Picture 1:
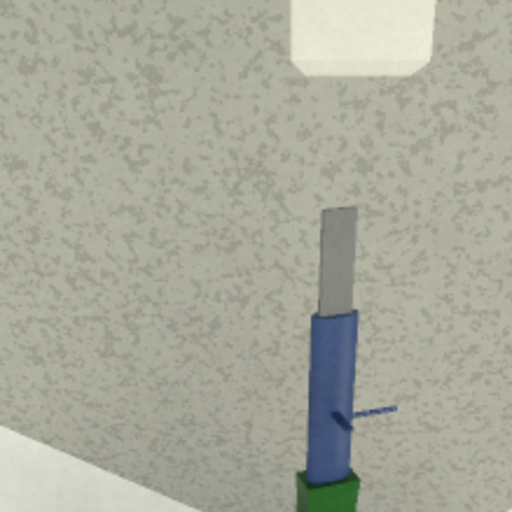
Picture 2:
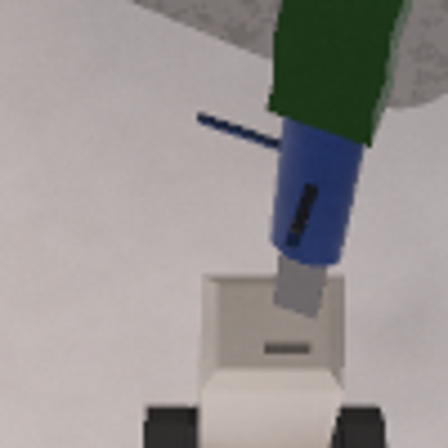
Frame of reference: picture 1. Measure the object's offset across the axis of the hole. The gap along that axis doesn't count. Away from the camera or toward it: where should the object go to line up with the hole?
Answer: Away from it
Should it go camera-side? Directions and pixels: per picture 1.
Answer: No.
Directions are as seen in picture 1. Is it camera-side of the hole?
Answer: Yes.
